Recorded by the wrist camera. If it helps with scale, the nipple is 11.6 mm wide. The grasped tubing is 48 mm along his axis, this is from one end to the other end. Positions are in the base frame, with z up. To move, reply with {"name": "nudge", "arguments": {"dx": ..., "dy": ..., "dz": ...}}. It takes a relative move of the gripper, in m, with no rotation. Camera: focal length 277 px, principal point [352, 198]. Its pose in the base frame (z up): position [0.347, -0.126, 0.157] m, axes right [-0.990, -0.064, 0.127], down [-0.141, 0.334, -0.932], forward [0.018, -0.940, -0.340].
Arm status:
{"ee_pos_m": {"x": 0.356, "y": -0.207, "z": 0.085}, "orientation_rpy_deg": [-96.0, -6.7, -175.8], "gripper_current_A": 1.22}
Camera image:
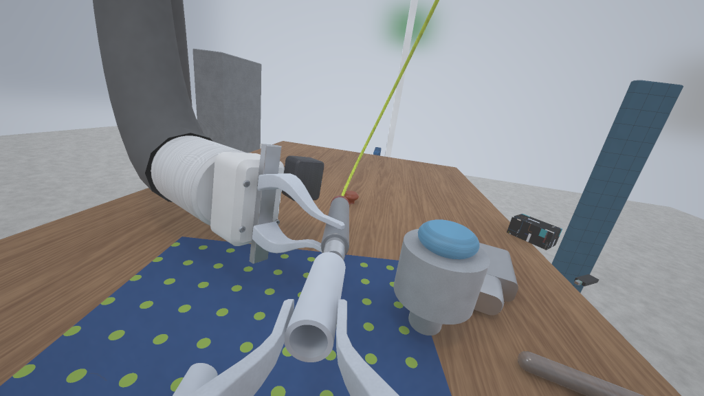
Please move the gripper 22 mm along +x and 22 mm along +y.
{"name": "nudge", "arguments": {"dx": 0.022, "dy": 0.022, "dz": 0.000}}
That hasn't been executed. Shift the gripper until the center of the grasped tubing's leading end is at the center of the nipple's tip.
{"name": "nudge", "arguments": {"dx": -0.001, "dy": -0.012, "dz": -0.003}}
